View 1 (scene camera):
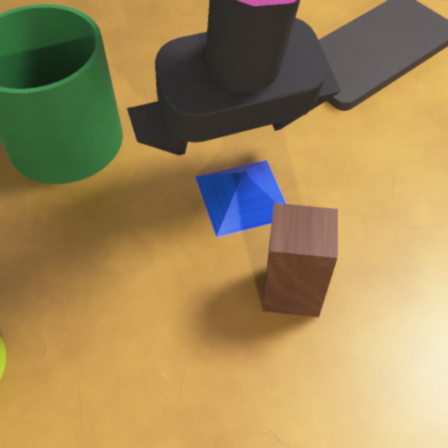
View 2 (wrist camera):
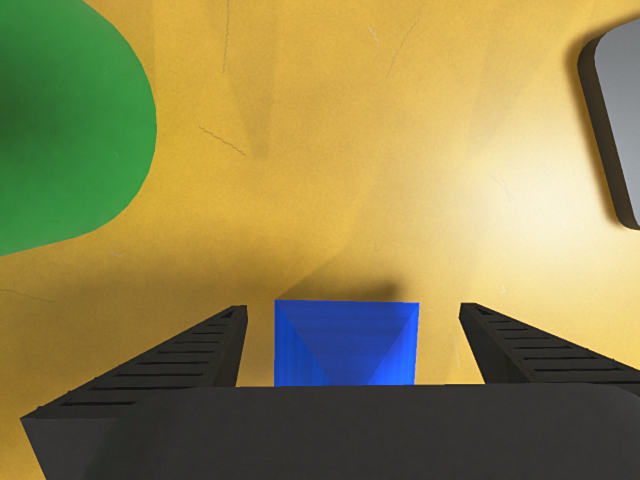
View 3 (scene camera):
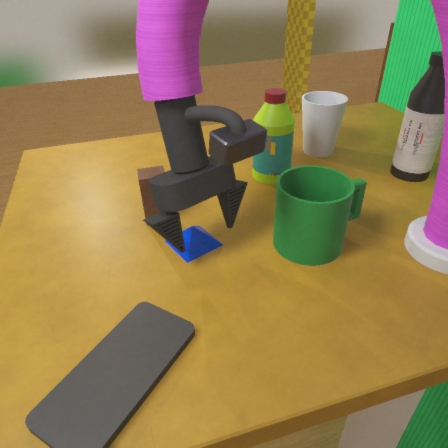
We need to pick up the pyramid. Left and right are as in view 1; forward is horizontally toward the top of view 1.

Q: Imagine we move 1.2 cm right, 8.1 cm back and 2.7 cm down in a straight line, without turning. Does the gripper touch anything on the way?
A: Yes
